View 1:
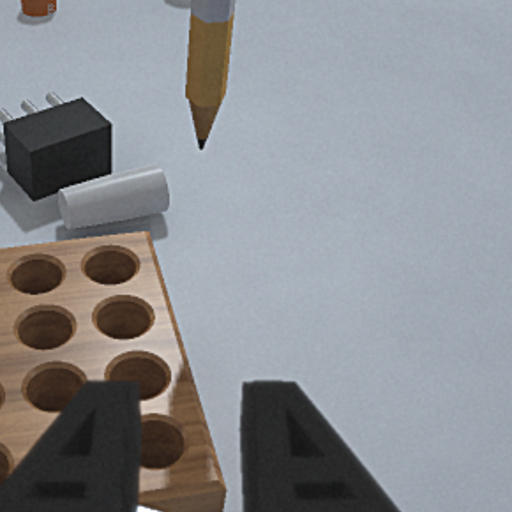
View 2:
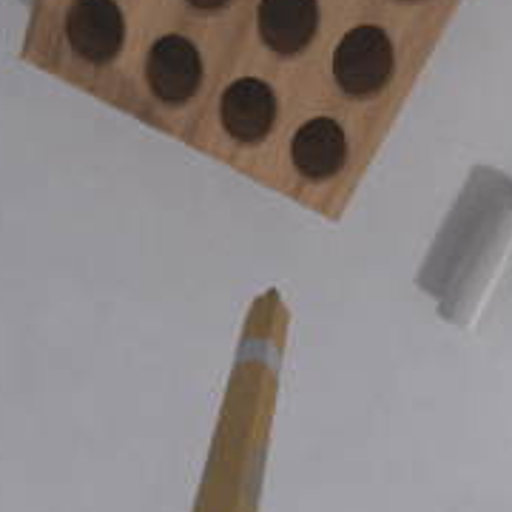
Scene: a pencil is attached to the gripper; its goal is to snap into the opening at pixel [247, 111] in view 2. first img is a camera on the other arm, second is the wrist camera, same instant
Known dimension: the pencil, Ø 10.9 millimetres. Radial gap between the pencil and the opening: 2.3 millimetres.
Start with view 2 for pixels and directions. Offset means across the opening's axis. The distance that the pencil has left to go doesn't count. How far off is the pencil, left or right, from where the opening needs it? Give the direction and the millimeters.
7.5 mm right
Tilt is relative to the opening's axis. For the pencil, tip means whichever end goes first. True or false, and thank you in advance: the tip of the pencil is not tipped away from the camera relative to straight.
False
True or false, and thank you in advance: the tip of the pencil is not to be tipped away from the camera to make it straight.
True
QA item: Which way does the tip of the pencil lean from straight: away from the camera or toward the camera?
The tip leans 4° away from the camera.
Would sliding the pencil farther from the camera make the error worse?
Yes
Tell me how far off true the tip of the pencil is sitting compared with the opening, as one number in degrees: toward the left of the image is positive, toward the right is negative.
-5°
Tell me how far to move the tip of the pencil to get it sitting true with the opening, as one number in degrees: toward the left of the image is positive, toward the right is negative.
5°
